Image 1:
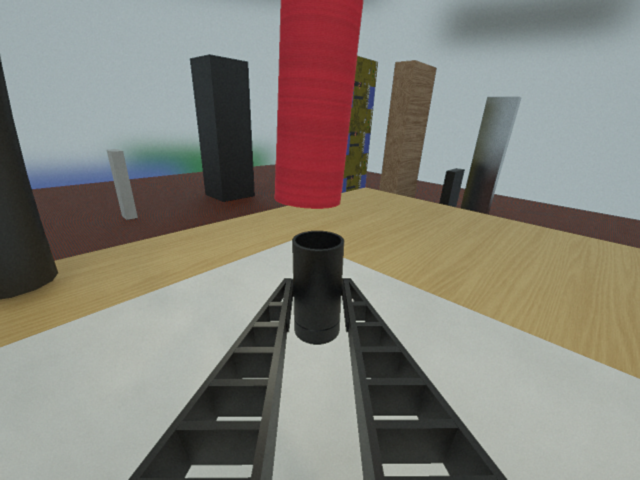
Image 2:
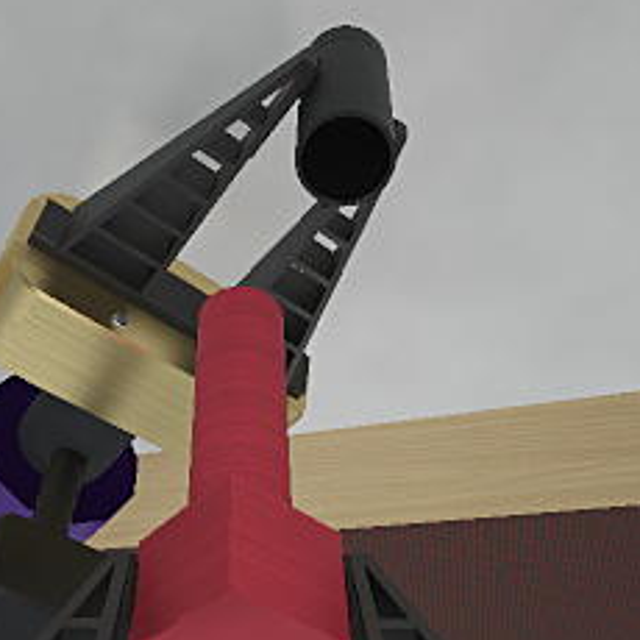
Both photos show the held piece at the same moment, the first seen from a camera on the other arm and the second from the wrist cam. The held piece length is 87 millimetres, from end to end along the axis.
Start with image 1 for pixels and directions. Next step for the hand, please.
Swing the held piece's tail end 4 degrees left, pivoting on its leading end. Move the held piece 4 mm right and 35 mm to the far side. Then push it straight in.

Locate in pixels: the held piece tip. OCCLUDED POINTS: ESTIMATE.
(307, 199)

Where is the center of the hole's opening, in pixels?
(318, 239)

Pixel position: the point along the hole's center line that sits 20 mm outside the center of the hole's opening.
(318, 197)

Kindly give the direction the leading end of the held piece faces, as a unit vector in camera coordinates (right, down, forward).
[-0.09, 0.93, 0.36]

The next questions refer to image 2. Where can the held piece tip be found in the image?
(241, 320)

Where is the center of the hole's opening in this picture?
(345, 160)

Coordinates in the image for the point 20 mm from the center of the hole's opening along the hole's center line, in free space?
(346, 204)

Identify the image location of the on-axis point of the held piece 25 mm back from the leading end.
(240, 393)

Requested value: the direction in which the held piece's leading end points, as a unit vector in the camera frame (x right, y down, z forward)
[0.00, -0.76, 0.65]

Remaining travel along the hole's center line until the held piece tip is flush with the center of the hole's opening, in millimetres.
28 mm

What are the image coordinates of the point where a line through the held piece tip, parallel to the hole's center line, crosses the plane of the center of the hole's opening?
(249, 254)

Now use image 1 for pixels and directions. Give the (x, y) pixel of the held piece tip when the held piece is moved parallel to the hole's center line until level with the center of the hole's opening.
(307, 278)
